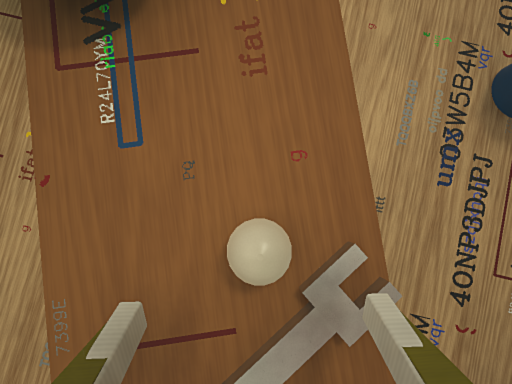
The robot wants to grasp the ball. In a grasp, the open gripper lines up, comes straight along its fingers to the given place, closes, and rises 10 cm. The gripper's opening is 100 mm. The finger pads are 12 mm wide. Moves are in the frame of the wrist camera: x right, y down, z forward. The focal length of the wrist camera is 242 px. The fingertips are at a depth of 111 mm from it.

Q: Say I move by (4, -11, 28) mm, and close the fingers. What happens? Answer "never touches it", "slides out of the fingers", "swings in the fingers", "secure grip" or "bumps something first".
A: secure grip

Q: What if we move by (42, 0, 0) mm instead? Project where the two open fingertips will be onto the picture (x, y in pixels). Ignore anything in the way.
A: (237, 313) and (454, 306)

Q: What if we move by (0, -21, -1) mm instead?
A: (144, 268) and (364, 261)

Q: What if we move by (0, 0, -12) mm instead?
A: (131, 329) and (377, 320)

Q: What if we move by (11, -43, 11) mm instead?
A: (176, 216) and (375, 211)
